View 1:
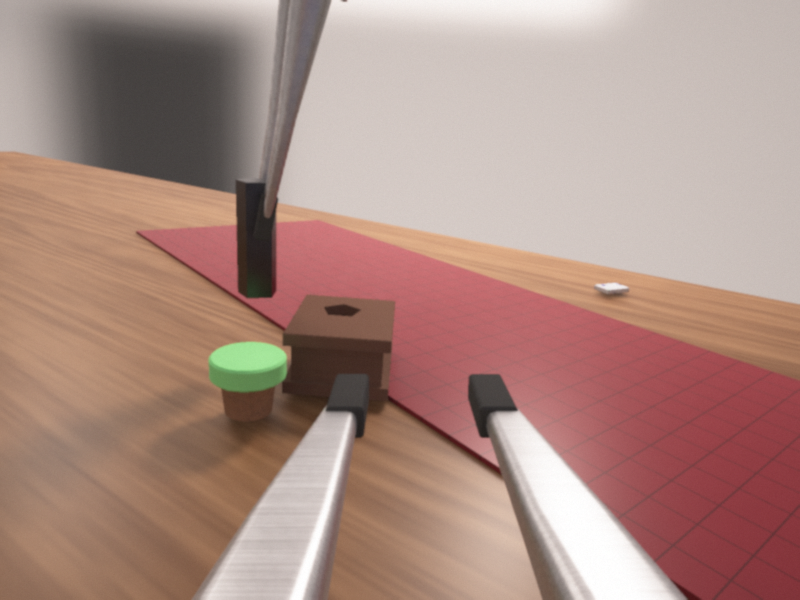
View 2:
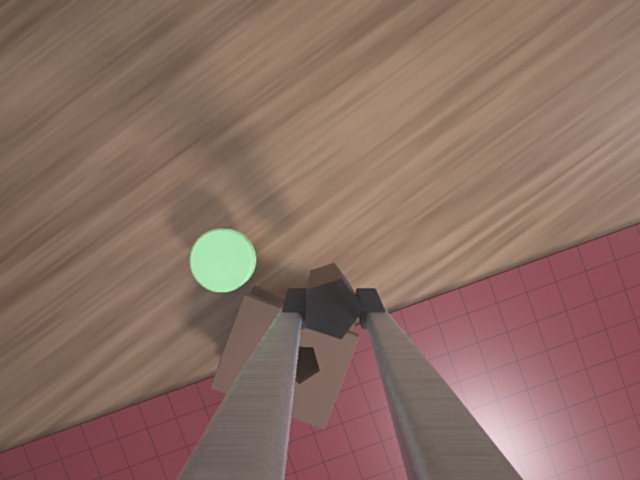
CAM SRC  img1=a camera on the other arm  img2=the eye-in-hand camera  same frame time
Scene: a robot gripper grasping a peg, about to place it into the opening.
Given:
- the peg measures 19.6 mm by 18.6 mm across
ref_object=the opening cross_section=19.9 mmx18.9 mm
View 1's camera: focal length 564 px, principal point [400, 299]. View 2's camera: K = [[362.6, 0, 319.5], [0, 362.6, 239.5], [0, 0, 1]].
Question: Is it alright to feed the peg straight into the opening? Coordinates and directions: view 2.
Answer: Not yet. Roll the peg 20 degrees clockwise, as seen from its rear end. Shift the peg 13 mm left and 41 mm down in the image. Then guide it straight in.
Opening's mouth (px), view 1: [341, 310]
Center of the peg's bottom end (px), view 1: [258, 293]
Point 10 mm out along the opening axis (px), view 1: [342, 291]
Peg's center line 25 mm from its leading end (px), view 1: [257, 245]
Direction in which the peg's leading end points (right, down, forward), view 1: [-0.07, 0.95, 0.30]
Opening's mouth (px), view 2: [300, 363]
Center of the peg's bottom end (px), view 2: [327, 283]
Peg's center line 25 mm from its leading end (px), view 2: [329, 291]
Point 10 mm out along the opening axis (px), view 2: [299, 371]
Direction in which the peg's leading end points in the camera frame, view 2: [0.00, -0.03, 1.00]
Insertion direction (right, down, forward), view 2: [0.00, -0.03, 1.00]
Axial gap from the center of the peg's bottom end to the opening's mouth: 6 mm
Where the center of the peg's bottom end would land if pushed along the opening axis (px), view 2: [327, 281]
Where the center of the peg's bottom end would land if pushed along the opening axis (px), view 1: [258, 305]
